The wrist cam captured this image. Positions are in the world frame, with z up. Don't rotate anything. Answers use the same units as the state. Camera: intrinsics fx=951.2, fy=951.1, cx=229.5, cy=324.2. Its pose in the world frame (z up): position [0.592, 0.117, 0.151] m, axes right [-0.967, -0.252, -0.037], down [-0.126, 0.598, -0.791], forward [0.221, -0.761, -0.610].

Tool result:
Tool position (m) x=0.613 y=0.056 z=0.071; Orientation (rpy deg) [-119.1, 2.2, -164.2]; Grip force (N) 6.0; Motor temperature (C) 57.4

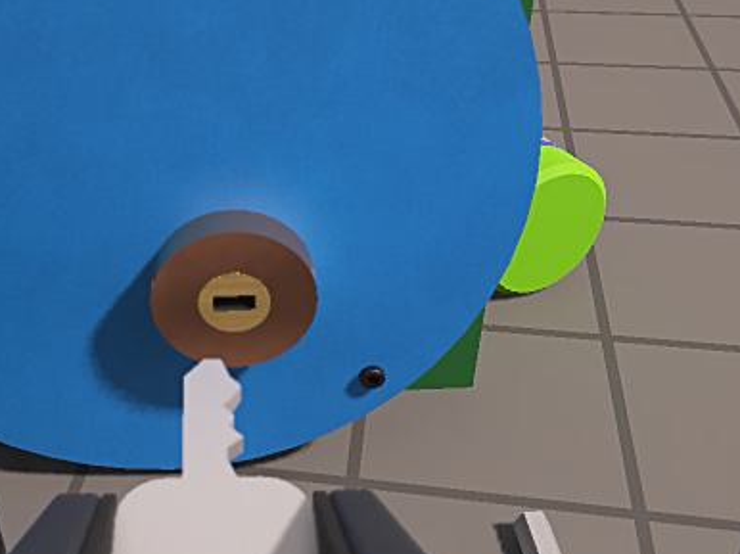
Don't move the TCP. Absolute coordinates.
x=0.613 y=0.056 z=0.071

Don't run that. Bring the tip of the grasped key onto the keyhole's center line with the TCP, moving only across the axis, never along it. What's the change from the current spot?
x=-0.003 y=-0.001 z=-0.024

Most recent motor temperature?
57.4 C
